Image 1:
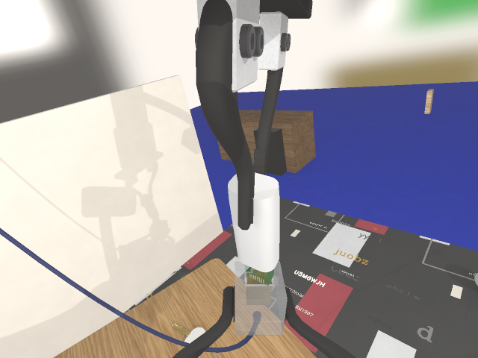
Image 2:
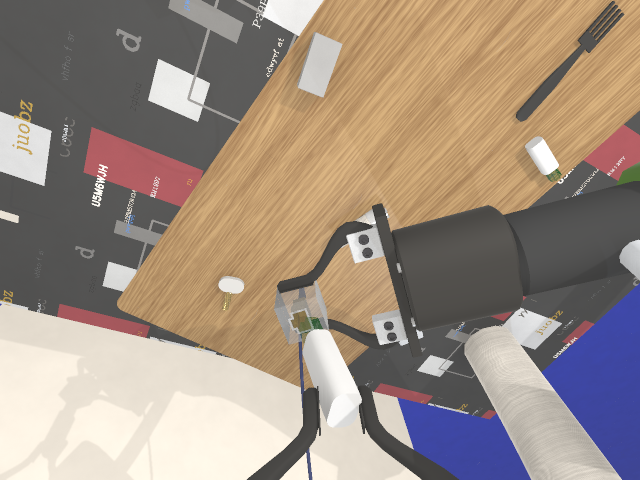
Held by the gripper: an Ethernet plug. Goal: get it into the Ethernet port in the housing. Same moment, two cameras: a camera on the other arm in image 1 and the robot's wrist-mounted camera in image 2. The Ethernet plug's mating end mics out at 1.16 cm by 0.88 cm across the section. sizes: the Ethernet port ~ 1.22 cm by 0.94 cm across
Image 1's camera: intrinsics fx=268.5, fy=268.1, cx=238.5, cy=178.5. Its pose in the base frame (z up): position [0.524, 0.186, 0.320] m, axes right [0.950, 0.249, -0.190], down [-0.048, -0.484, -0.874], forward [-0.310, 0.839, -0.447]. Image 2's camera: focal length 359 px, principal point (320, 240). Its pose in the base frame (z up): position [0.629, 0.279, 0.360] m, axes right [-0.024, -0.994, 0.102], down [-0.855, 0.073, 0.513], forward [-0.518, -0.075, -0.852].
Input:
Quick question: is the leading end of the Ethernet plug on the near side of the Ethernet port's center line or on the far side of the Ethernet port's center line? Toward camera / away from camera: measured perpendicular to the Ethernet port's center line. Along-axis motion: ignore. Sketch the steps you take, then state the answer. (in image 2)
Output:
Image 2: tip at (309, 326), Ethernet port at (302, 321)
Image 1: tip at (260, 275), Ethernet port at (259, 278)
Let g be the gap along the axis, d the offset away from image 2's camera, and s the offset to the right in image 2
s ≈ 3.8 mm
In image 2 it looks 2.5 mm out along the axis: 0.54 g + 0.84 d - 0.01 s = 2.5
In image 1 it looks 0.4 mm across the axis (right is positive): -0.98 d - 0.19 s = 0.4
Solving: g = 6.5 mm, d = -1.1 mm
=> near side
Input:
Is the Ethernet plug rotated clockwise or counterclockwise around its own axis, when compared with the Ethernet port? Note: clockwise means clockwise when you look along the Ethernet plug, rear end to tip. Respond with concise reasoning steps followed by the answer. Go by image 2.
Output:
Across its tip, its midline runs from (301, 325) to (317, 326)
Matched to the Ethernet port, that would run from (301, 329) to (316, 322)
So it's rolled about 31° clockwise
=> clockwise
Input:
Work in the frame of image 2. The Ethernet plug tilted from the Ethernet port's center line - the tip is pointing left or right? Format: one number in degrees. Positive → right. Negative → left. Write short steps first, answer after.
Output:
Tip at (309, 326)
50 mm back along its center line: (338, 397)
If it were straight, that would be at (311, 397)
The difference has a component of 27.8 px right
At about 2.48 px/mm, that's 27.8 / 2.48 = 11.2 mm
Its rear end leans asin(11.2 / 50) = 13° that way, so its tip points left
=> -13
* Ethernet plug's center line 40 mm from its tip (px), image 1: (255, 218)
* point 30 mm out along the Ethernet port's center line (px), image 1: (261, 230)
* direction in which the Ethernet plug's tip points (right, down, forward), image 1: [0.09, 0.78, 0.62]
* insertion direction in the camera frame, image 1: [-0.01, 0.89, 0.45]
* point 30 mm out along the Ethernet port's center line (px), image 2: (301, 357)
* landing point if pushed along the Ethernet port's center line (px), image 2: (309, 319)
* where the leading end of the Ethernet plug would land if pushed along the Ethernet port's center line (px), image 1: (259, 284)
